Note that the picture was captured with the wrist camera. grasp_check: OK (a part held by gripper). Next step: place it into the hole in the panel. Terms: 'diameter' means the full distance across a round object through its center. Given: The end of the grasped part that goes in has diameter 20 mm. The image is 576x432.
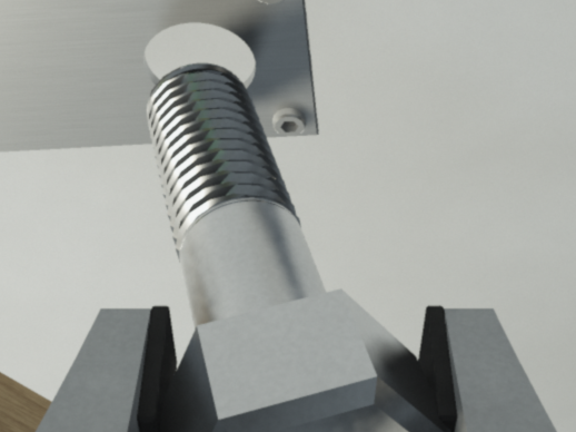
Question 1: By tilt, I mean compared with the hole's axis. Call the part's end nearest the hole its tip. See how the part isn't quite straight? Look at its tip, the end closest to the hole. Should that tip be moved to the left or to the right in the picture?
Right

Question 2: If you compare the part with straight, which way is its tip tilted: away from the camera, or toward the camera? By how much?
Away from the camera, 16.7 degrees

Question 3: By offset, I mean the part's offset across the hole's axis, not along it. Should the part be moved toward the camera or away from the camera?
toward the camera

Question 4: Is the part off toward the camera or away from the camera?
away from the camera

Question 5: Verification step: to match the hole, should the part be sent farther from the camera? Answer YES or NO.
NO
